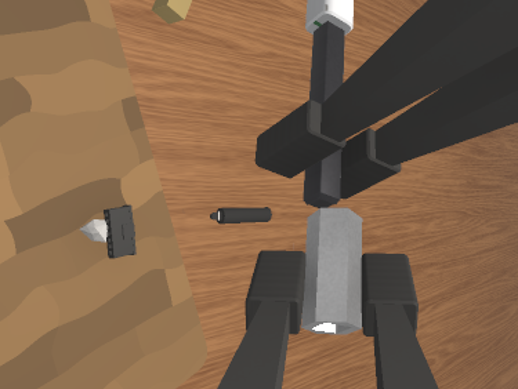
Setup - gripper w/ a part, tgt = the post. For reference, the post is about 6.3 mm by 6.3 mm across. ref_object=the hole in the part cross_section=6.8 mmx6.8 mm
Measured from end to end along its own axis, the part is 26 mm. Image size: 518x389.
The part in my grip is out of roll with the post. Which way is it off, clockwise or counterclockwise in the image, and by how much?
Counterclockwise, by 11°.
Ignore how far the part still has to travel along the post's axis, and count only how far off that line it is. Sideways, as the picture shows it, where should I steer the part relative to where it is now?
Further left
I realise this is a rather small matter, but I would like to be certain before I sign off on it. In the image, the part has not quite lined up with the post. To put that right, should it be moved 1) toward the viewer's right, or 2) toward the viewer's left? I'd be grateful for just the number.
2
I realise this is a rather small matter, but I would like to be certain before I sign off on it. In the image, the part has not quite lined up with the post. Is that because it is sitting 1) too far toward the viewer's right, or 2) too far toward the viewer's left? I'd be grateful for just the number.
1
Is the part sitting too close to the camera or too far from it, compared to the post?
Too far
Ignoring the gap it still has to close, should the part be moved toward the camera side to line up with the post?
Yes
